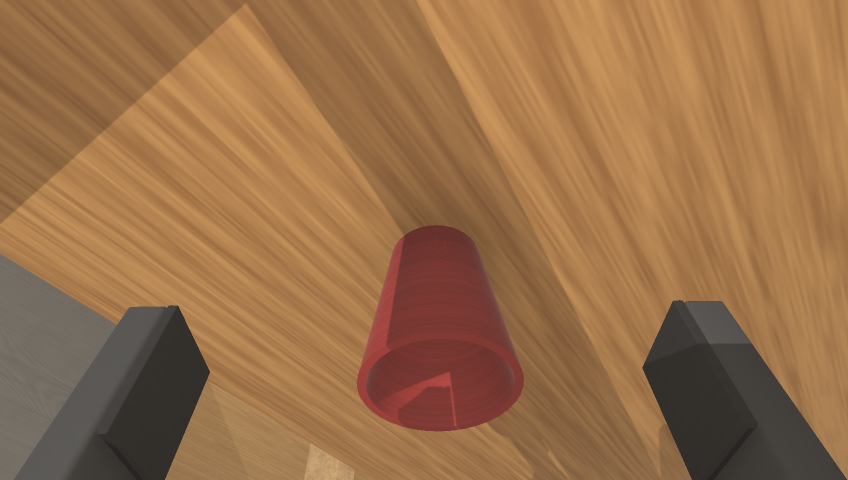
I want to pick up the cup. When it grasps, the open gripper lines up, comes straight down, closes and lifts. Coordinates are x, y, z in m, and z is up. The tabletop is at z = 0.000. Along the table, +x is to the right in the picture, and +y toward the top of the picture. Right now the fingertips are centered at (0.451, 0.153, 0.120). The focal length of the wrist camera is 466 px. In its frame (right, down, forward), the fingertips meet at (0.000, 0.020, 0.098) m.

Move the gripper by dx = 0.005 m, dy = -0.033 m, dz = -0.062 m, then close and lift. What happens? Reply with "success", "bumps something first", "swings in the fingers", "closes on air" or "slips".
closes on air

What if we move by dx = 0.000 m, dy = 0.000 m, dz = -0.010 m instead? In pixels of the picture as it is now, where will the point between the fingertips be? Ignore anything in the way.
(426, 301)

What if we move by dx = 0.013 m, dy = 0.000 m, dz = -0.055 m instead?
(468, 193)
